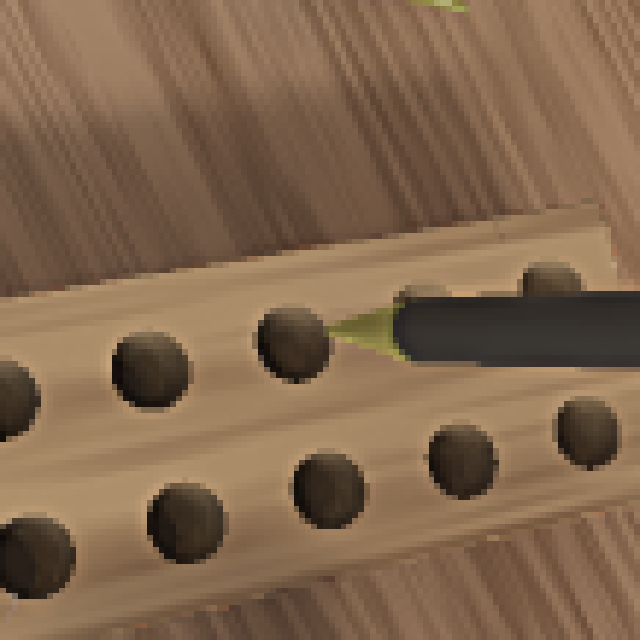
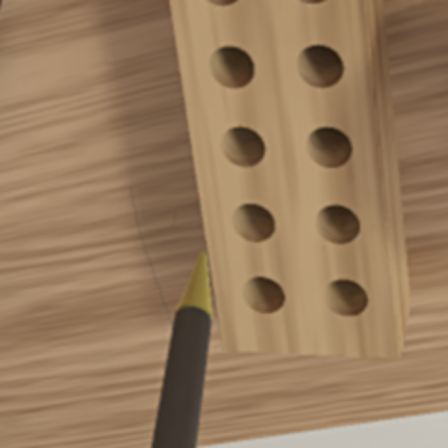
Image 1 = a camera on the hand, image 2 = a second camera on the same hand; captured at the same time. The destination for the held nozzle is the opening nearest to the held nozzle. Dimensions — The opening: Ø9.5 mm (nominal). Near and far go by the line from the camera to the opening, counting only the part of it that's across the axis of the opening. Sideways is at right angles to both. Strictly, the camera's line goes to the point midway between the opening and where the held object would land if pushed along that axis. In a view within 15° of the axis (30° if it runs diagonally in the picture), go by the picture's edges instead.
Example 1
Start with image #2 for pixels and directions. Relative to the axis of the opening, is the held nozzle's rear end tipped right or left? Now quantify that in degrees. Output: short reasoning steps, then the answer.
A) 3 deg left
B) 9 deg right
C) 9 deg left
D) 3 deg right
Tip at [203, 254]
30 mm back along its center line: [185, 371]
If it were straight, that would be at [144, 376]
The difference has a component of 34.4 px right
At about 7.0 px/mm, that's 34.4 / 7.0 = 4.9 mm
Its rear end leans asin(4.9 / 30) = 9° that way, so its tip points left
So: B
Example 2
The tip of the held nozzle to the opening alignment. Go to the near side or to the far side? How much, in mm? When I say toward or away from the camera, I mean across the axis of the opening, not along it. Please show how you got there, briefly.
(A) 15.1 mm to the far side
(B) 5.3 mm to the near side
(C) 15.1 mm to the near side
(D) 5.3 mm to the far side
Image #2: tip at [203, 254], opening at [243, 147]
Image #1: tip at [330, 330], opening at [150, 370]
Let g be the gap along the axis, d the offset away from image #2's camera, and s the offset to the right in image #2
s ≈ 2.0 mm
In image #2 it looks 18.7 mm out along the axis: 0.55 g + 0.84 d - 0.01 s = 18.7
In image #1 it looks 16.6 mm out along the axis: 0.35 g - 0.62 d - 0.71 s = 16.6
Solving: g = 42.1 mm, d = -5.3 mm
So: D
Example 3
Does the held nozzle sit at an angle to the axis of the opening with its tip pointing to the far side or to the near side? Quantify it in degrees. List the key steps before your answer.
Tip at [203, 254]
30 mm back along its center line: [185, 371]
If it were straight, that would be at [144, 376]
The difference has a component of 19.5 px to the near side
At about 5.39 px/mm, that's 19.5 / 5.39 = 3.6 mm
Its rear end leans asin(3.6 / 30) = 7° that way, so its tip points to the far side
So: 7 deg to the far side
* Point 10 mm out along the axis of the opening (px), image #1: [178, 354]
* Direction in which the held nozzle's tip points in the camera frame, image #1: [-0.49, 0.00, 0.87]
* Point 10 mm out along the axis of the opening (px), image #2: [230, 172]
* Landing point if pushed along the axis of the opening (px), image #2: [262, 130]
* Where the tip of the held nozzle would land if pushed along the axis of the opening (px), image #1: [190, 402]
